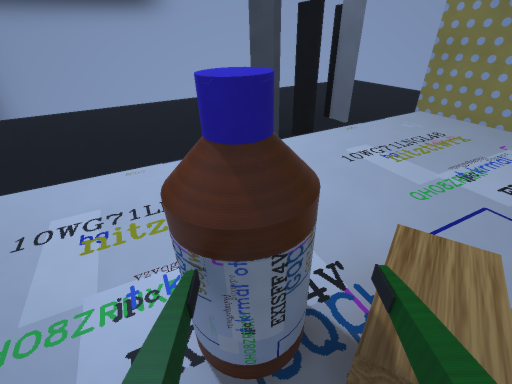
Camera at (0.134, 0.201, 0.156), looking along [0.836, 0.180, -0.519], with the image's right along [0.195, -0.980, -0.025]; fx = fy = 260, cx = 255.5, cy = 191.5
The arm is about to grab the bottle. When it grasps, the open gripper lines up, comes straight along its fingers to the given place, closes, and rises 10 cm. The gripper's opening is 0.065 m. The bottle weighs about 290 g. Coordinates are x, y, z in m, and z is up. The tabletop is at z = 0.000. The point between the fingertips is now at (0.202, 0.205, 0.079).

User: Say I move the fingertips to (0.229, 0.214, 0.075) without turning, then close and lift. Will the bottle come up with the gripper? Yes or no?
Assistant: No

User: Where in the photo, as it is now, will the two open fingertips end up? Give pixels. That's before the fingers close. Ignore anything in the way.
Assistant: (204, 235) and (341, 232)
